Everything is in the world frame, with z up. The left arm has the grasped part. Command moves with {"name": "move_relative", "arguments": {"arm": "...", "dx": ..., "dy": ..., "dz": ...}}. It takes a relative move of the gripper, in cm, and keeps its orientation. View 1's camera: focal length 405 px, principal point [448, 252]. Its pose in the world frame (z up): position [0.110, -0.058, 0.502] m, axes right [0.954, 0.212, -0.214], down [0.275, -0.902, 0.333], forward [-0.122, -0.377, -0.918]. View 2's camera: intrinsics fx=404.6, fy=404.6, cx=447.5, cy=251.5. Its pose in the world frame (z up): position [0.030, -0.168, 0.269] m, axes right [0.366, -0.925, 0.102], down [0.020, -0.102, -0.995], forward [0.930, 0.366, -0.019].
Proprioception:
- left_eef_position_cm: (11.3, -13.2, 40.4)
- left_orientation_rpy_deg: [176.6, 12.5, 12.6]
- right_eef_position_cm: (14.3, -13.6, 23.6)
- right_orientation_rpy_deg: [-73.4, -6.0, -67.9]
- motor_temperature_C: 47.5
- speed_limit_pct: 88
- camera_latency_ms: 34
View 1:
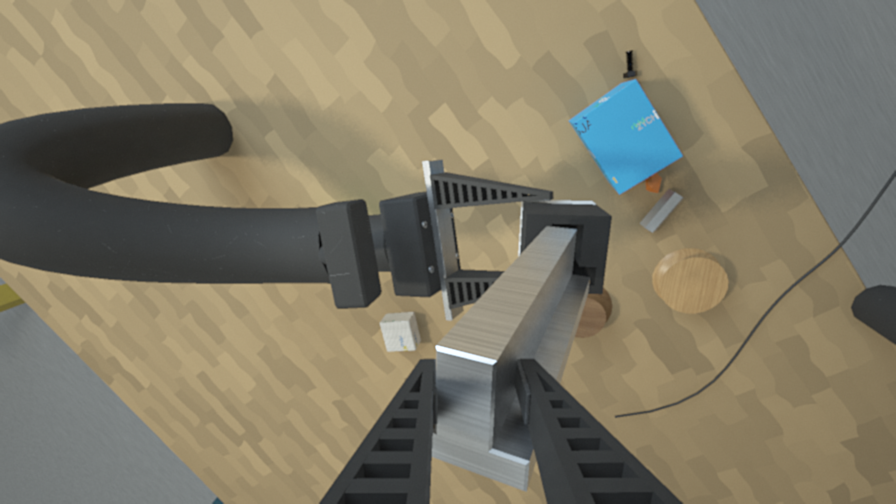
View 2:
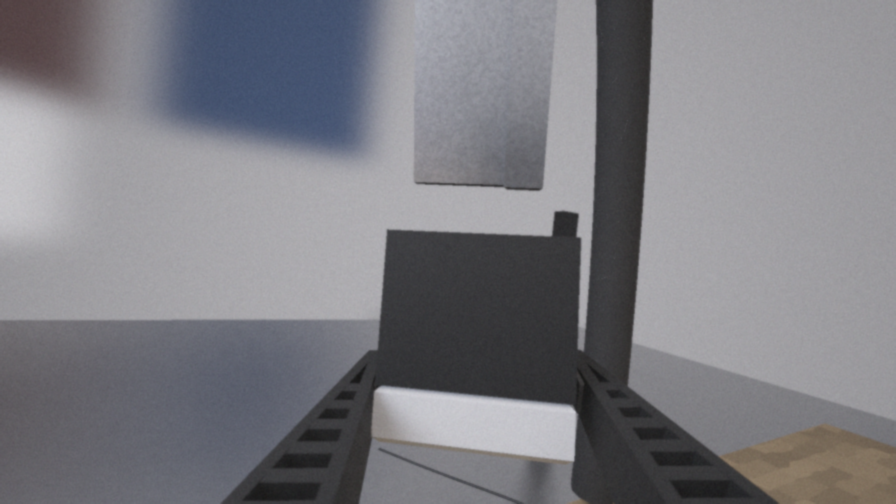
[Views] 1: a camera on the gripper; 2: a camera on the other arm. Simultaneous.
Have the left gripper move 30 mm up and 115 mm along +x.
{"name": "move_relative", "arguments": {"arm": "left", "dx": 11.5, "dy": 0.0, "dz": 3.0}}
